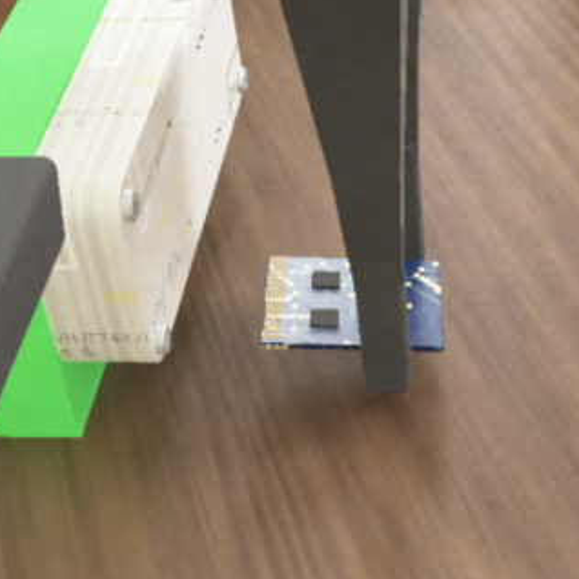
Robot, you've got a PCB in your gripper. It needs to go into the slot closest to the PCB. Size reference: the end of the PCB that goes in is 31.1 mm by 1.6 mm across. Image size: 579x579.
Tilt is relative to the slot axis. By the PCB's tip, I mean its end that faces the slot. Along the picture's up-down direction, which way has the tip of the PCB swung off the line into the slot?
Upward
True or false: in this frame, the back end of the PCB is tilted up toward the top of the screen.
False
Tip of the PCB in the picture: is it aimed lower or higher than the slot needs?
higher
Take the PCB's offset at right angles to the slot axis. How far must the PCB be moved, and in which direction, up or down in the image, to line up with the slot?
8.0 mm up
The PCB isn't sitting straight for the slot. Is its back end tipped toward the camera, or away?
Away
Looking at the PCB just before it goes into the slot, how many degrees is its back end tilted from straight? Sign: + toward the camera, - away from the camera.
-9°
